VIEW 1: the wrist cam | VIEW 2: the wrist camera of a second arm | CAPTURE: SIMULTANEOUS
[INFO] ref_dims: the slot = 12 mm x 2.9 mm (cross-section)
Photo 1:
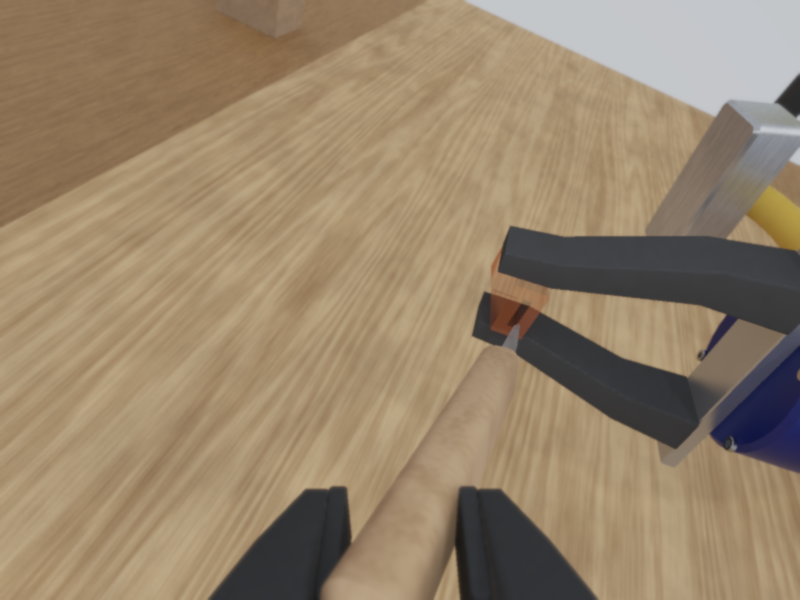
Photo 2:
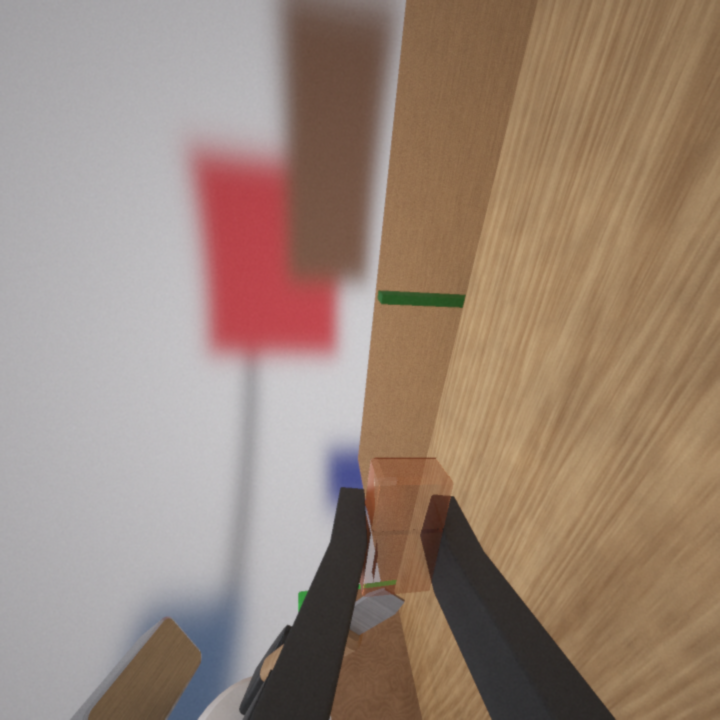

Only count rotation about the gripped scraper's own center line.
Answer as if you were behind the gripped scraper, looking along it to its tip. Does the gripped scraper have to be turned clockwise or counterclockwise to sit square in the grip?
counterclockwise
